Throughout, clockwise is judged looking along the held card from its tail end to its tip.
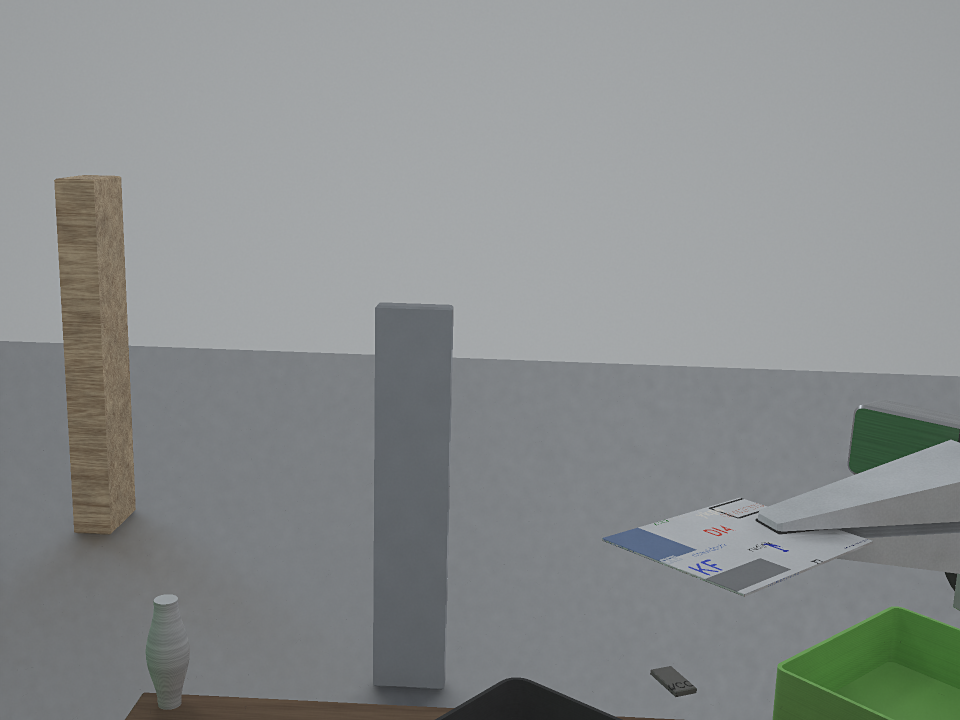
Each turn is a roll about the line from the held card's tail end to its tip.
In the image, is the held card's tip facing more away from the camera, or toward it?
toward
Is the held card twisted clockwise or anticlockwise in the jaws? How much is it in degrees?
anticlockwise, 2°
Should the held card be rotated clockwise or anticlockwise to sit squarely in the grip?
clockwise
